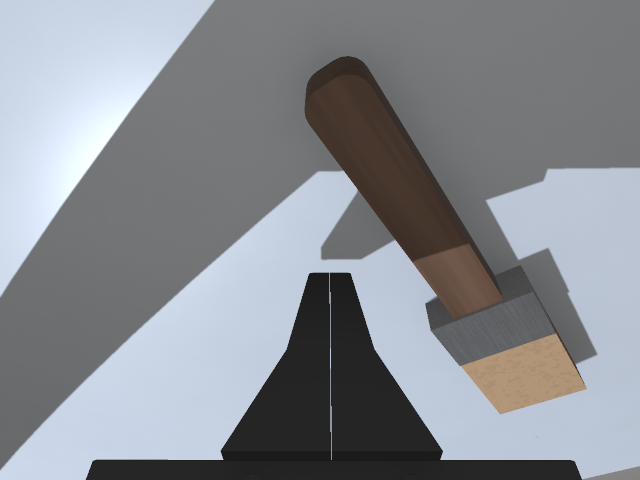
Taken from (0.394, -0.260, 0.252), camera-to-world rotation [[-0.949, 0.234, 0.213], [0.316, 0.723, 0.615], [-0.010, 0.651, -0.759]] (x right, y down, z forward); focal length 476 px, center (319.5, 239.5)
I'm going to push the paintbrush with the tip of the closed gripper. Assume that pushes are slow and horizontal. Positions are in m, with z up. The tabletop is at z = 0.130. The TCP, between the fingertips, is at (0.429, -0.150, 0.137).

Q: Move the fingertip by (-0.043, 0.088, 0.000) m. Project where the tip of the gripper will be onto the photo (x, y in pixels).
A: (485, 391)

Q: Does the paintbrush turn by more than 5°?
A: No.
